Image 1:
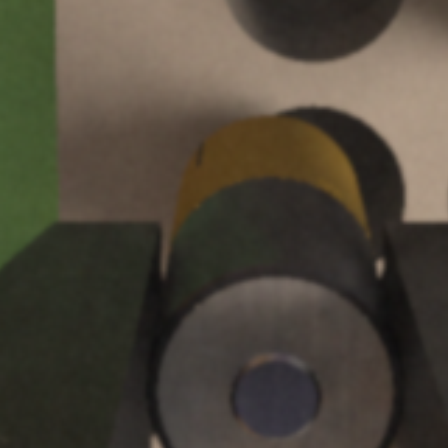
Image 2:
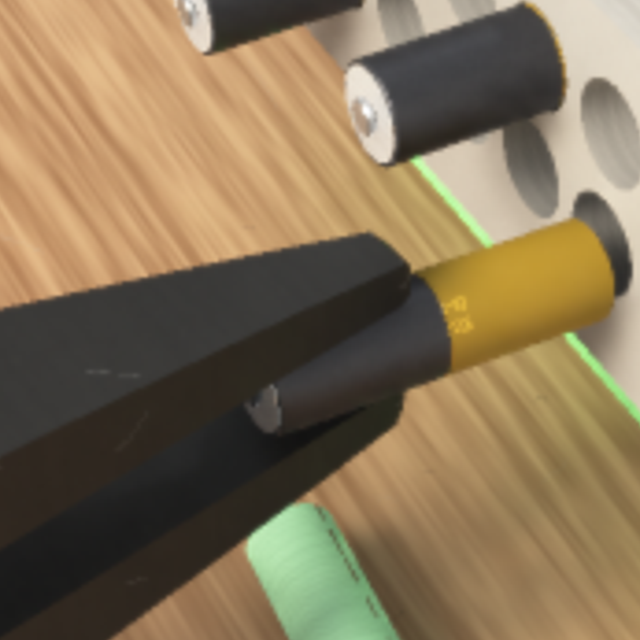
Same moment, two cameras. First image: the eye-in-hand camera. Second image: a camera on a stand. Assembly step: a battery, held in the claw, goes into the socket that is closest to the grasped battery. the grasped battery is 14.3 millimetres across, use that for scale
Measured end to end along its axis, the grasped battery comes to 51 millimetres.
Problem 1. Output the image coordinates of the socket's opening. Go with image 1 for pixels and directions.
[313, 197]
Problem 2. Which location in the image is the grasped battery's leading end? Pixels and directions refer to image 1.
[268, 203]
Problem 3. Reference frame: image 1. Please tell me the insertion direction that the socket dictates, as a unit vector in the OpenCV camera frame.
[0.04, -0.16, 0.99]
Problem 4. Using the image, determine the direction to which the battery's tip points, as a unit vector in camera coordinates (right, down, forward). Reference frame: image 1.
[0.00, -0.16, 0.99]
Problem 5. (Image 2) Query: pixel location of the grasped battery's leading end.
[587, 269]
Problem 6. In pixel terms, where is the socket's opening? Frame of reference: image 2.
[601, 244]
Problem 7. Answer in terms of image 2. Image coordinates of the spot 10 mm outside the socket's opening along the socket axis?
[537, 268]
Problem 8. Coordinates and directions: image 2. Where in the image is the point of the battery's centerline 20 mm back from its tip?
[459, 314]
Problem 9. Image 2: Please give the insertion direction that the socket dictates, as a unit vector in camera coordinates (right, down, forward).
[0.87, -0.37, 0.33]
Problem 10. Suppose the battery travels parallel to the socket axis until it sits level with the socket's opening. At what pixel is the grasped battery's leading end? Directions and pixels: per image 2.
[600, 264]
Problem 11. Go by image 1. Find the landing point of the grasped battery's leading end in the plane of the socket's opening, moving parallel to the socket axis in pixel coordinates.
[269, 197]
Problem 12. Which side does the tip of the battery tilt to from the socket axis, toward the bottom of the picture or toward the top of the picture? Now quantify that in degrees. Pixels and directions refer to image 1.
0°
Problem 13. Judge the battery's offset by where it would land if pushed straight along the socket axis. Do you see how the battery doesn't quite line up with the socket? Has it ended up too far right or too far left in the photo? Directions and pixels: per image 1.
It's ended up too far left.
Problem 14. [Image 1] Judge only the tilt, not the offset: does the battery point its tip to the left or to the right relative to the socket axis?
Left
